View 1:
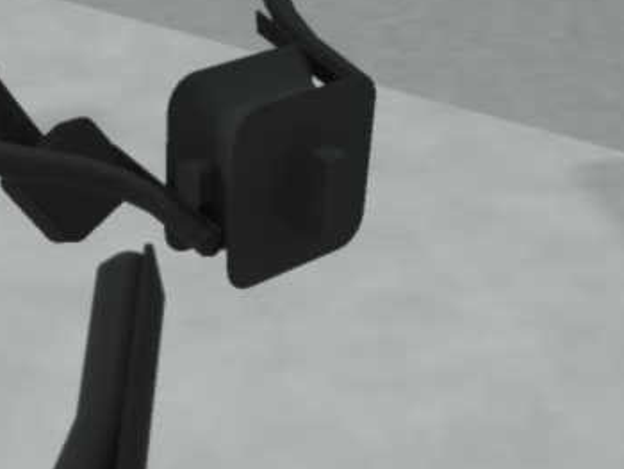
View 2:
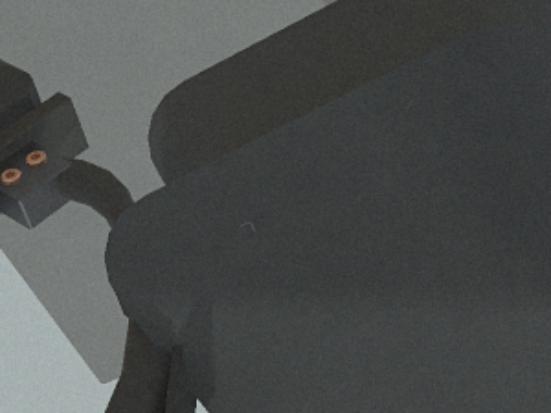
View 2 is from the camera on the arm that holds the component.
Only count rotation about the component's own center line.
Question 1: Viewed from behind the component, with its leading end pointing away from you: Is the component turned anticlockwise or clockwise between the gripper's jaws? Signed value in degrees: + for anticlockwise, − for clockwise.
29
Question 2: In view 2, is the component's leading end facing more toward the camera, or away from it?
Away
